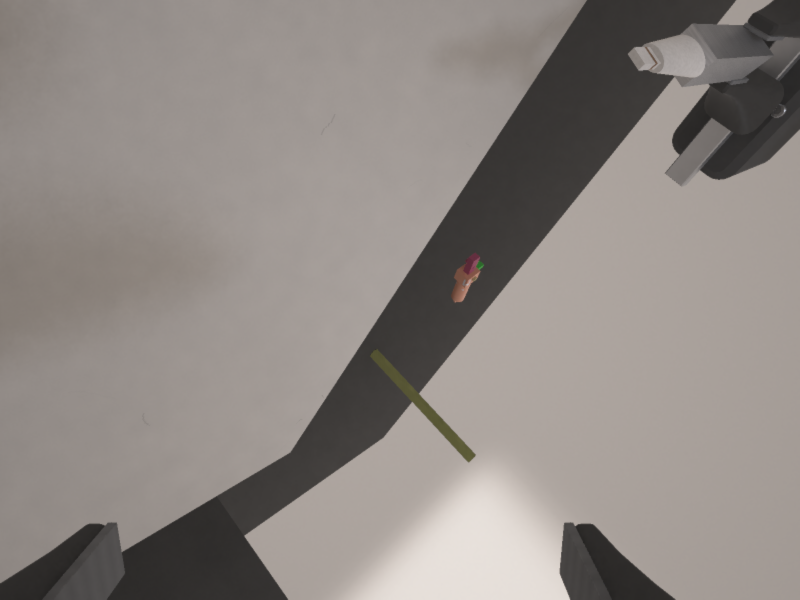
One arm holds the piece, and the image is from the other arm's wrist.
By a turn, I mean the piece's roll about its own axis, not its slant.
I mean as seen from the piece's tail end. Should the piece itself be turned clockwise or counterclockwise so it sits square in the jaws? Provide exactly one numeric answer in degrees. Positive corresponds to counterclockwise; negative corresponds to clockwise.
-18
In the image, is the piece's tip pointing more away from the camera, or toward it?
Toward
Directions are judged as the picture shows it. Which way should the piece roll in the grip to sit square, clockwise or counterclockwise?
Counterclockwise
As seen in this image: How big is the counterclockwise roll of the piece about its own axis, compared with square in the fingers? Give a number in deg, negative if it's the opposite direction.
-18
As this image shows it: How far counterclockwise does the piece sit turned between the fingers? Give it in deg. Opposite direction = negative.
-18
